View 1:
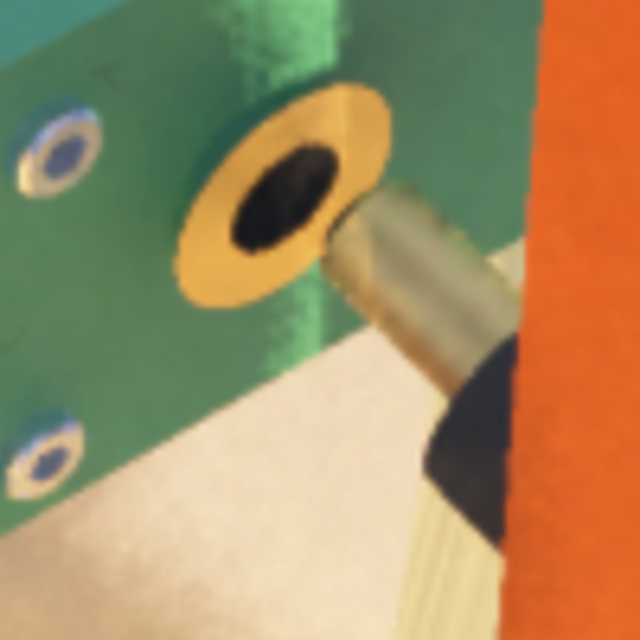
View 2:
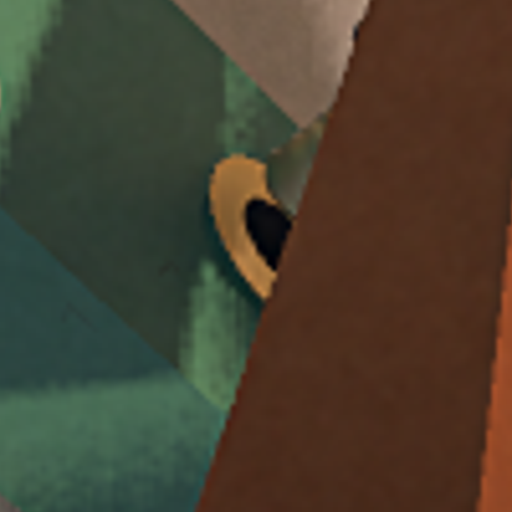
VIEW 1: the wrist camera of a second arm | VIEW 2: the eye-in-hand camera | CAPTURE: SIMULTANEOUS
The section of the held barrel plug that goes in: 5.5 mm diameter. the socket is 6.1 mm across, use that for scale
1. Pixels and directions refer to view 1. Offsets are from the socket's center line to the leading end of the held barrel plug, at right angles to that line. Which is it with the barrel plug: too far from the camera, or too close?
Too far from the camera, 1.3 mm.
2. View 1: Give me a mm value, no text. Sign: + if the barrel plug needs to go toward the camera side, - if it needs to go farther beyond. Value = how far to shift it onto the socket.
1.3
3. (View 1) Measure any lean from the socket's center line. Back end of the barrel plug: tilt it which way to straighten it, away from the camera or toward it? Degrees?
Toward the camera, 5°
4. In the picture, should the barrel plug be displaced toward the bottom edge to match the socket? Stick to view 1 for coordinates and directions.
Yes
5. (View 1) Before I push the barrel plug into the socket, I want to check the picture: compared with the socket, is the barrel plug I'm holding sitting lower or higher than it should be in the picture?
higher
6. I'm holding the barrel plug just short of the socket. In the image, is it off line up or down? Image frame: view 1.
up
